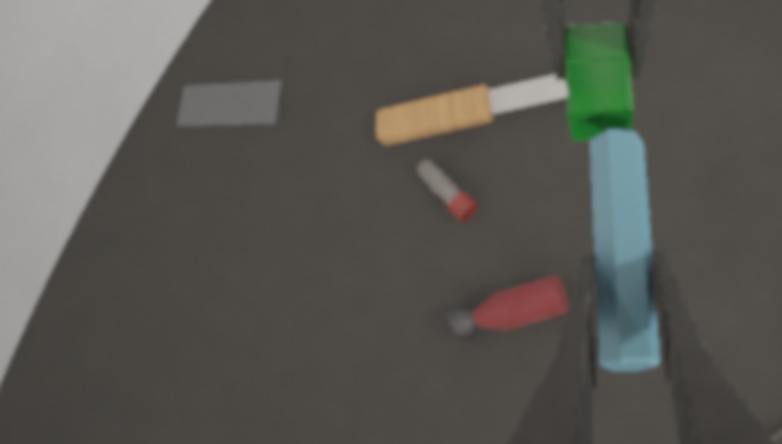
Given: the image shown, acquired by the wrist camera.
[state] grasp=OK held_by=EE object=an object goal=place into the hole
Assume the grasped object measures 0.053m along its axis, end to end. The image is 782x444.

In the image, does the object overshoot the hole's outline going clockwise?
No.

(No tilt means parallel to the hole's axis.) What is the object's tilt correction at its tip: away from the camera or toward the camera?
The tip needs 4° toward the camera.

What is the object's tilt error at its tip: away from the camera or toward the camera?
The tip is off by 4° away from the camera.

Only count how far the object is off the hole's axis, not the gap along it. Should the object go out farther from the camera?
Yes

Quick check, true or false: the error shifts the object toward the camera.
True

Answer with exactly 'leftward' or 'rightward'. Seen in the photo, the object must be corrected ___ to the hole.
leftward
